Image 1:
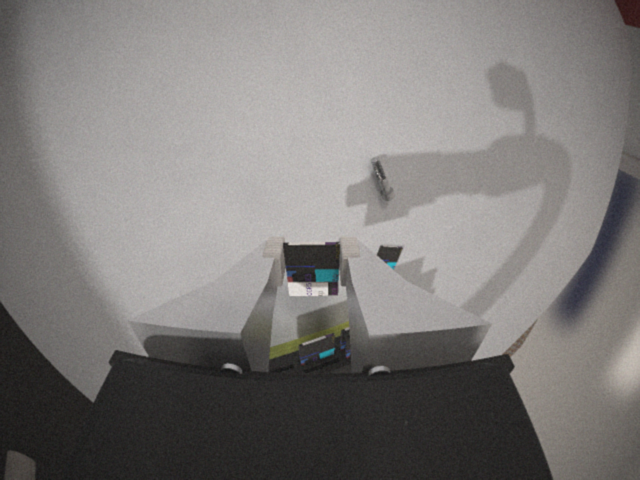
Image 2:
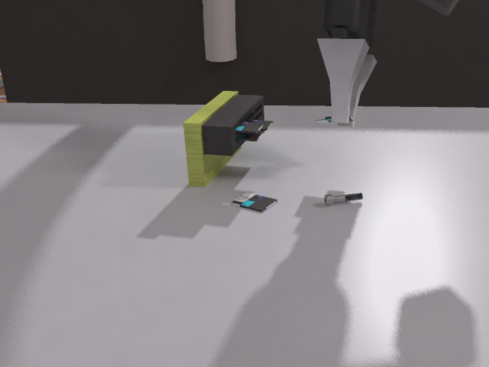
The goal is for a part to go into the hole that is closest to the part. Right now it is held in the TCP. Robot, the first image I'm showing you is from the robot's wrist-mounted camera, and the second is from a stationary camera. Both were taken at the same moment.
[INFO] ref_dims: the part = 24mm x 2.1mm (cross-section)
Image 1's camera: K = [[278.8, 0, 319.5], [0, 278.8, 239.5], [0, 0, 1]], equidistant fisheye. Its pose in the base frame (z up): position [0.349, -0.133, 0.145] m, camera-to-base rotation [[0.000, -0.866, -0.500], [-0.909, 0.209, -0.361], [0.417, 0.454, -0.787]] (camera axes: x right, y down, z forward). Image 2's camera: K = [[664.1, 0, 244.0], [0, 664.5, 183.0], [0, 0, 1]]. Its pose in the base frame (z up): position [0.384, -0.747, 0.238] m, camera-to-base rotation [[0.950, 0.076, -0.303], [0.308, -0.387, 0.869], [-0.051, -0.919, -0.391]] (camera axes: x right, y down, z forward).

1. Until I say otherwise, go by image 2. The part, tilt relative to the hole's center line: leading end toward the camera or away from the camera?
toward
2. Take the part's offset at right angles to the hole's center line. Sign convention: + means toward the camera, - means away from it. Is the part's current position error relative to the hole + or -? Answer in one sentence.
The error is -.
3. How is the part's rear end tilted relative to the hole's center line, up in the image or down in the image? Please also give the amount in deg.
up, 7°
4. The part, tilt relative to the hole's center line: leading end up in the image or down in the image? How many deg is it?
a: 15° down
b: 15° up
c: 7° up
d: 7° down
d
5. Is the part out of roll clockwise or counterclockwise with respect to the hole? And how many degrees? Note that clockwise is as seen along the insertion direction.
clockwise, 25°
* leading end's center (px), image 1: (313,294)
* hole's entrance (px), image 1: (321,365)
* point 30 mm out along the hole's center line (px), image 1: (322,336)
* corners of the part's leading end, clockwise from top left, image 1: (289,293), (337,292), (338,295), (289,296)
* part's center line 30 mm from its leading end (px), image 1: (311,247)
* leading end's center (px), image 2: (316,120)
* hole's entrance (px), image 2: (249,117)
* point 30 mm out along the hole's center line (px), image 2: (280,118)
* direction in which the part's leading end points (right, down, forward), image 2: [-0.96, 0.04, 0.28]
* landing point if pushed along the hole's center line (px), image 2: (251,117)
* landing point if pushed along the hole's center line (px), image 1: (315,366)
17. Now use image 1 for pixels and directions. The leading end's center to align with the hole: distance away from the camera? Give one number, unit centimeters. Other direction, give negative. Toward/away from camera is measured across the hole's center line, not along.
0.06
